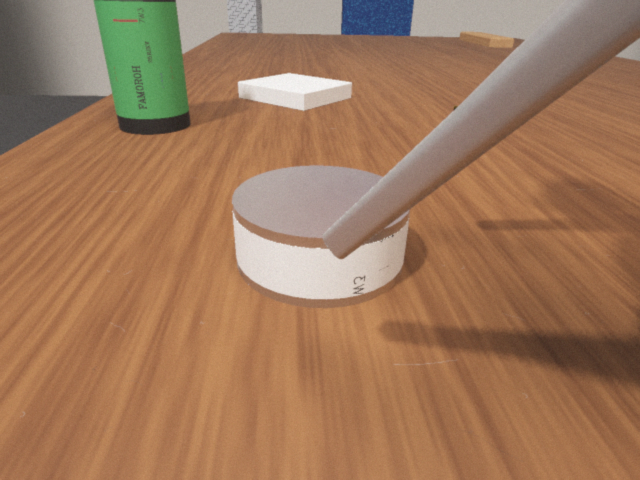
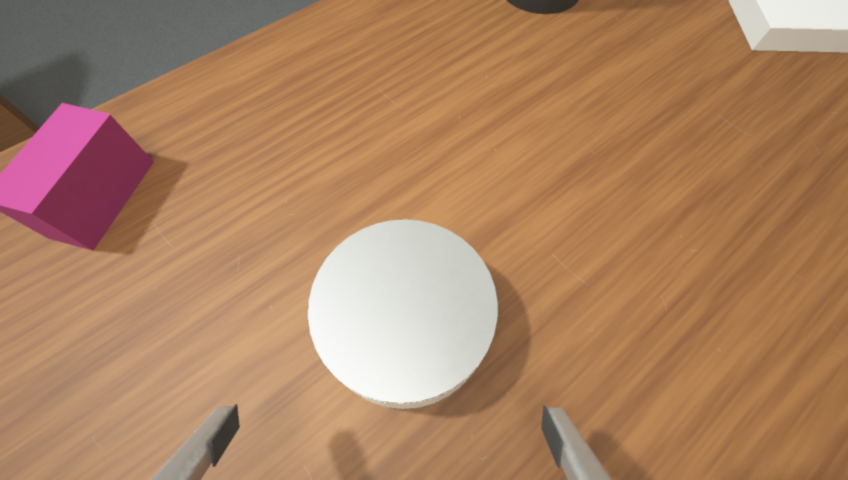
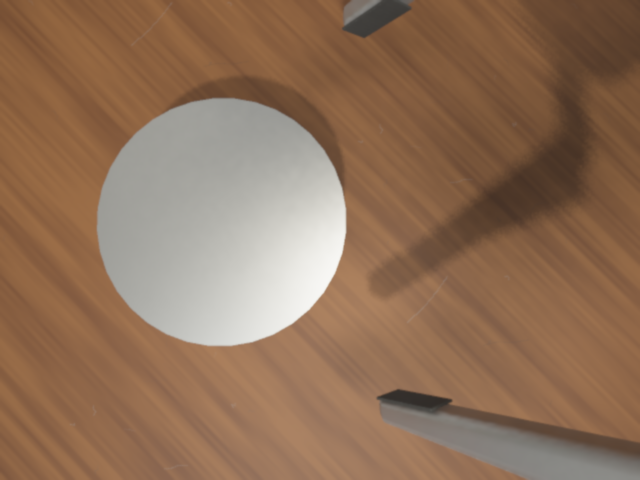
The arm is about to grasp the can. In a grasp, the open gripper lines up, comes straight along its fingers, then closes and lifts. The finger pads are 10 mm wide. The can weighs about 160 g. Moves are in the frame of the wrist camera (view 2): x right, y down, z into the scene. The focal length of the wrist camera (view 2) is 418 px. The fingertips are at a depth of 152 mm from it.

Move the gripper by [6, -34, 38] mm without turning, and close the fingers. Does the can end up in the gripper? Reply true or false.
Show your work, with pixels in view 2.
Open fingertips: [290, 304] and [532, 306]
Their height above the table: 33 mm
Way in: clear.
The fingers overlap it by 6 mm from their tips.
Width at the pads: 84 mm
Once gripped, the pads press on it head-on.
Weight: about 160 g
Center of mass: [404, 313]
The pads can hold that.
Answer: true

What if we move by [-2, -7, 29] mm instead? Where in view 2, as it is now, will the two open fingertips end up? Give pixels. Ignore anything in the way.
[262, 371] and [517, 372]

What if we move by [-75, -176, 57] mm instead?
[138, 13] and [359, 16]
